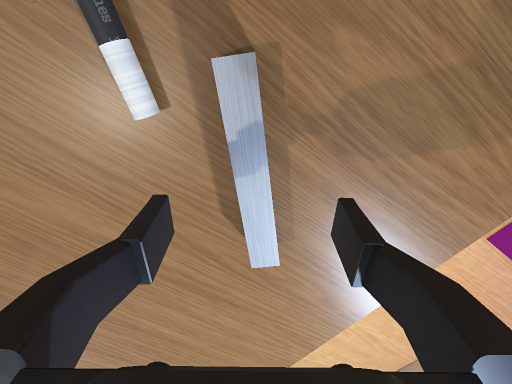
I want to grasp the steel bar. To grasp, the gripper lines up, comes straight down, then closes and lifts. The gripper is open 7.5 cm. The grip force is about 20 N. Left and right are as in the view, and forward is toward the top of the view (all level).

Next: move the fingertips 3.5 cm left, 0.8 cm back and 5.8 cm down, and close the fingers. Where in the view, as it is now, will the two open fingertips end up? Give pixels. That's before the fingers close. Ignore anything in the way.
(146, 175) and (257, 177)

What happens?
A finger hits the steel bar on the way in.

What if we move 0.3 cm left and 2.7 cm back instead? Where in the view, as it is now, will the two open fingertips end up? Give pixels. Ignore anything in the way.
(175, 258) and (320, 260)

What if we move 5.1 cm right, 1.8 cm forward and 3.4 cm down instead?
(278, 152) and (415, 154)

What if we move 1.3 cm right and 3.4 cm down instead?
(210, 181) and (339, 183)

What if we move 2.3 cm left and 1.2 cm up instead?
(109, 230) and (286, 233)

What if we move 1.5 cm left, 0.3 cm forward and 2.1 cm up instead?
(116, 239) and (311, 243)

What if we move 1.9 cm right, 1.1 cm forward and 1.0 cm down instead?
(213, 182) and (371, 185)

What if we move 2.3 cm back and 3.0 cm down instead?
(192, 217) and (314, 219)
